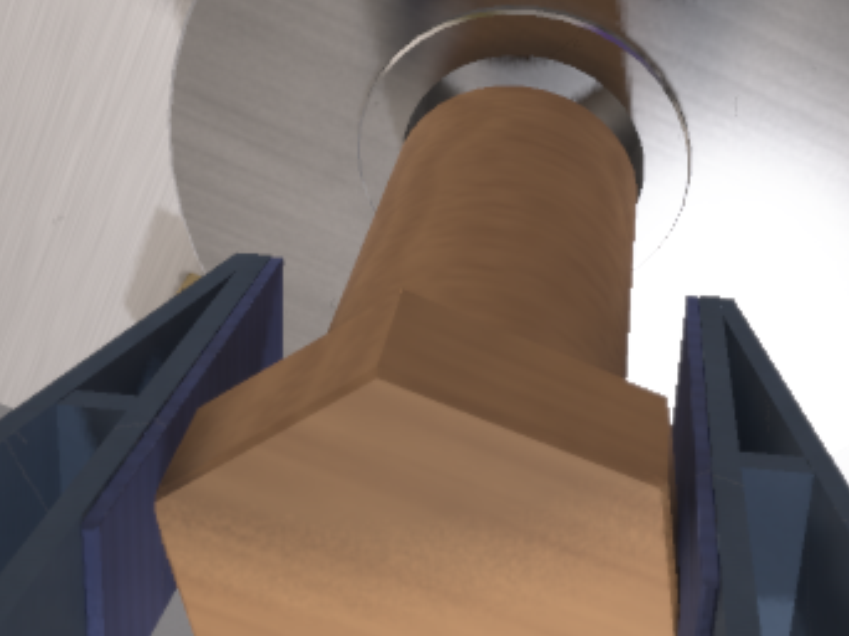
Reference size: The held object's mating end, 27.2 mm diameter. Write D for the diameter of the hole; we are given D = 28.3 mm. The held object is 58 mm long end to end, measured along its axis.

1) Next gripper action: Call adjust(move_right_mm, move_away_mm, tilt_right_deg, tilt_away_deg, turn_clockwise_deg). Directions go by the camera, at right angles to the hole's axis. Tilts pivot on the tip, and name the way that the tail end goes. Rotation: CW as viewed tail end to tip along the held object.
adjust(0.1, 0.0, 0, 0, 0)
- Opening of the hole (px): (523, 166)
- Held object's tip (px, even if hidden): (517, 185)
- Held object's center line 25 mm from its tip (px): (487, 319)
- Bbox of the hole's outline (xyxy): [402, 55, 644, 267]
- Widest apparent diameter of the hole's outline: 243 px
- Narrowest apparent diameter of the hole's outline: 209 px
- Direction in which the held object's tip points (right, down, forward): [0.05, -0.46, 0.89]
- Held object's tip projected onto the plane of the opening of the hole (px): (521, 166)
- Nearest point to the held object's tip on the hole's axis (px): (518, 185)
